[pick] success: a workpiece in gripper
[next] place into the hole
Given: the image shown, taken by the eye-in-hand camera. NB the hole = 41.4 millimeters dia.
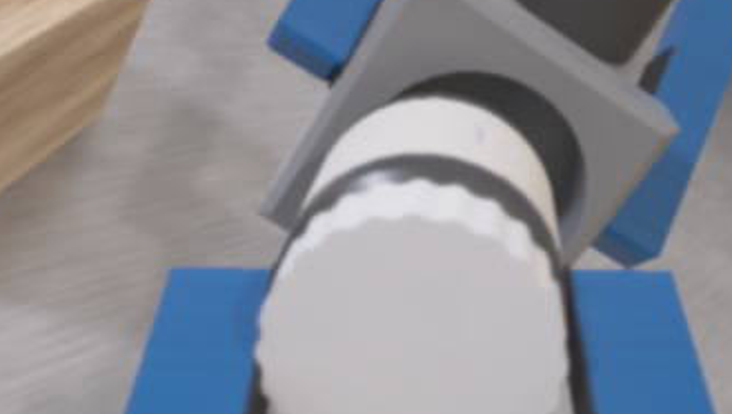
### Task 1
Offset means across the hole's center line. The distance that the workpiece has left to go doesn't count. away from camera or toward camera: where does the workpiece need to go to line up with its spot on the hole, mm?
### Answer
away from camera, 1.3 mm

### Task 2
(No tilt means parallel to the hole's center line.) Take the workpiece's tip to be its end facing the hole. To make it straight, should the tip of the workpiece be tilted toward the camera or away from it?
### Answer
The tip should be tilted 2° toward the camera.

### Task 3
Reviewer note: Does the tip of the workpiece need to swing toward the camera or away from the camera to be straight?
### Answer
The tip needs to swing 2° toward the camera.

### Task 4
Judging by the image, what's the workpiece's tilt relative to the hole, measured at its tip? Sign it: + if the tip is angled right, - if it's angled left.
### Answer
2°

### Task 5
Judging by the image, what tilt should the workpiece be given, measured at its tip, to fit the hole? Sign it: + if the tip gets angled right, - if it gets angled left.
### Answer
-2°
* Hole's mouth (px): (467, 187)
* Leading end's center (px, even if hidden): (434, 204)
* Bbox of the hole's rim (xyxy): [350, 71, 586, 294]
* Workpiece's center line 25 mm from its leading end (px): (425, 260)
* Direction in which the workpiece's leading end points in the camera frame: [0.06, -0.37, 0.93]
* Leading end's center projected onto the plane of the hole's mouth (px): (435, 180)
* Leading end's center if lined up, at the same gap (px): (468, 212)
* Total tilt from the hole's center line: 2°
